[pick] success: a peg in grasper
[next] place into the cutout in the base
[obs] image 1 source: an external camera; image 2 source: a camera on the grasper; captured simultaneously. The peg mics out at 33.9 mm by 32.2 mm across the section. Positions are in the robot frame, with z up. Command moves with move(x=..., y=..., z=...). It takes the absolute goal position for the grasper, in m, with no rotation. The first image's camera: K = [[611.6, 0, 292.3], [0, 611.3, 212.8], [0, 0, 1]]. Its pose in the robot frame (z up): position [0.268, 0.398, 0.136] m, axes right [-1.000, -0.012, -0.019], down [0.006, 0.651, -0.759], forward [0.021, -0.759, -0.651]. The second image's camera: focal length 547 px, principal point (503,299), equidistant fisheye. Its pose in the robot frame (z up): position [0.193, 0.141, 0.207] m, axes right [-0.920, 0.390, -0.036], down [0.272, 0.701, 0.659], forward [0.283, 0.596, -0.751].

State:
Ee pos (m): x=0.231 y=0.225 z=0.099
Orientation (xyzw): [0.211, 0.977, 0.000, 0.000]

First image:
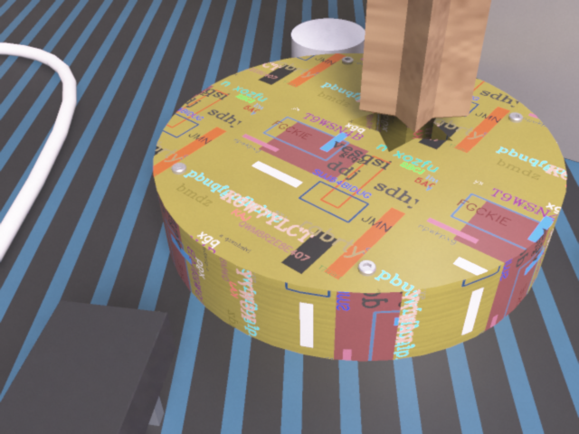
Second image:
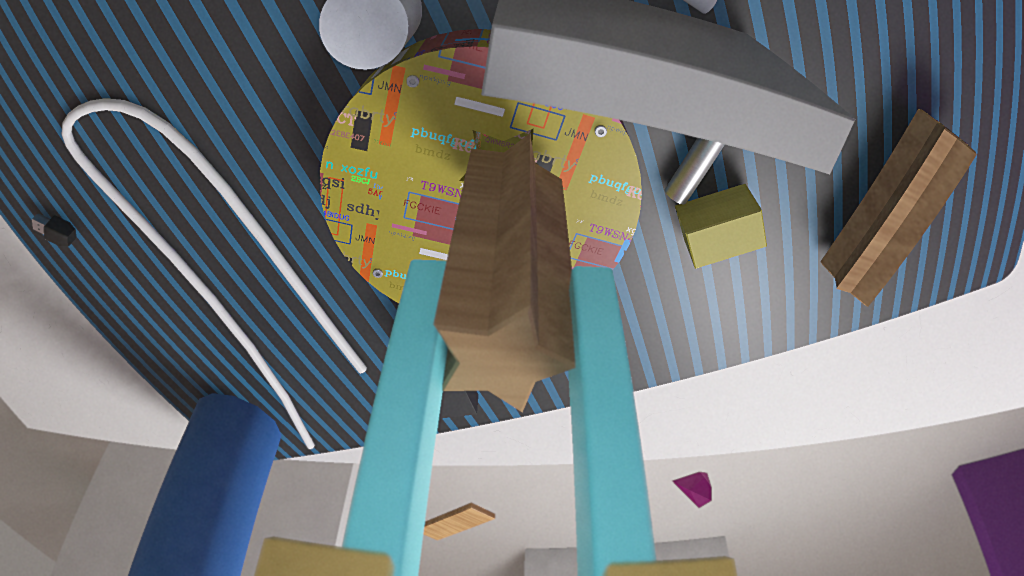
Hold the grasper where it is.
move(x=0.231, y=0.225, z=0.099)
